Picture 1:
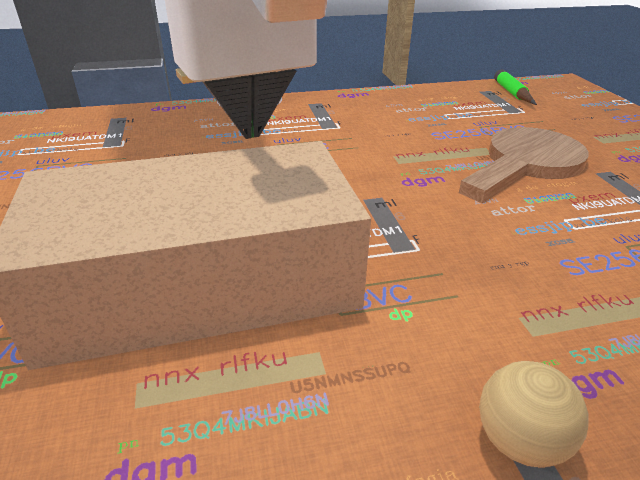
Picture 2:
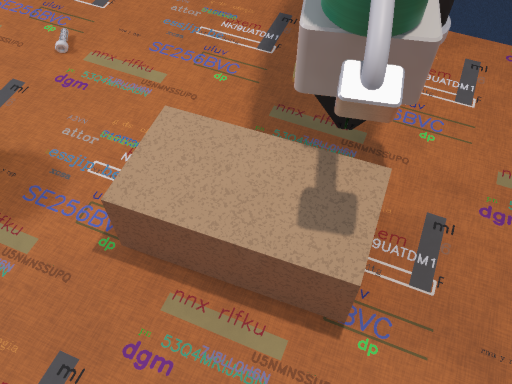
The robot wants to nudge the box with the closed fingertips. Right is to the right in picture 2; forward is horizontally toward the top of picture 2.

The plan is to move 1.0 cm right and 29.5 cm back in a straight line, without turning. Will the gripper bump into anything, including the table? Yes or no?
Yes
